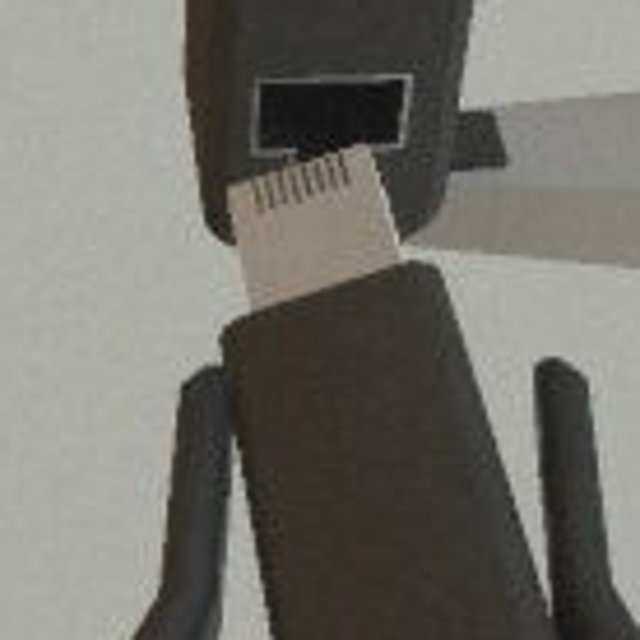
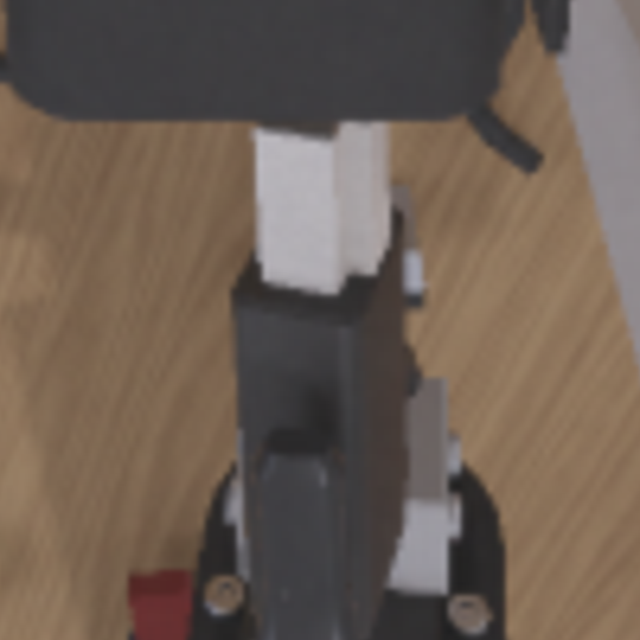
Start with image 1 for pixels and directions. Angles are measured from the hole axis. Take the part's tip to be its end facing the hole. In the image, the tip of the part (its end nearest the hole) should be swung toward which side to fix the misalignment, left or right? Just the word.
right
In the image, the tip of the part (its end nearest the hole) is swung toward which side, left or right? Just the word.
left
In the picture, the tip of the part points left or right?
left
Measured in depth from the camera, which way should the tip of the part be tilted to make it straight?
Away from the camera
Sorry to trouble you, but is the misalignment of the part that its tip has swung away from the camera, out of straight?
No
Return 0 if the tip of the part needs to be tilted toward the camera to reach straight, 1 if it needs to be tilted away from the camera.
1
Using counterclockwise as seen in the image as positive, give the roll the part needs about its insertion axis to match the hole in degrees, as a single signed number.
-20
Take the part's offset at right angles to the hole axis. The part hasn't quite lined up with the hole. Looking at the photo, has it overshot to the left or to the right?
It has overshot to the left.
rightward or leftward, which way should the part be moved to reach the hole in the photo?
rightward
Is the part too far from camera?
Yes
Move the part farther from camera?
No
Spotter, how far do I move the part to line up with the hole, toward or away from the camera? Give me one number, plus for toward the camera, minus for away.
+2.3 mm
